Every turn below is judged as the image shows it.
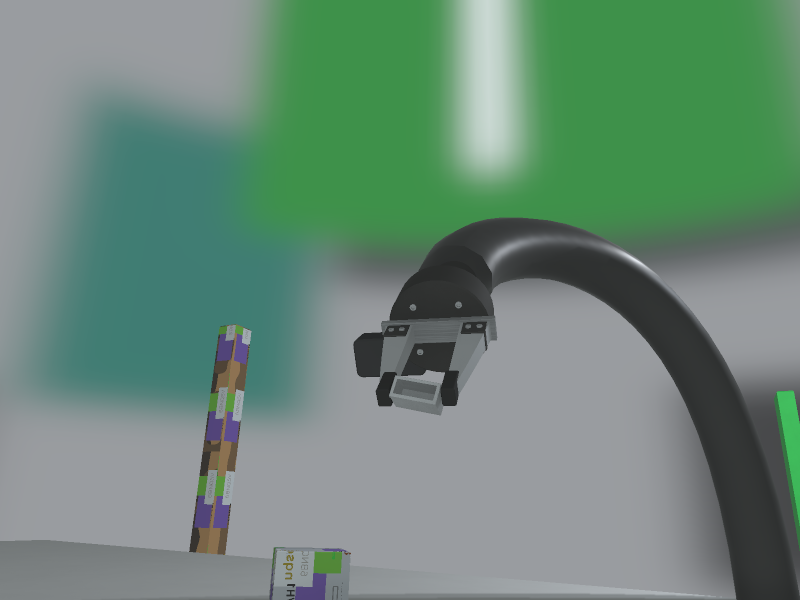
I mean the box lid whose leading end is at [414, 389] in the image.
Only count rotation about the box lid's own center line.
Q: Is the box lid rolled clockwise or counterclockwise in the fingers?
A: clockwise
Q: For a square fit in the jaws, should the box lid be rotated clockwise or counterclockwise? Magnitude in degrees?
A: counterclockwise, 11.8°
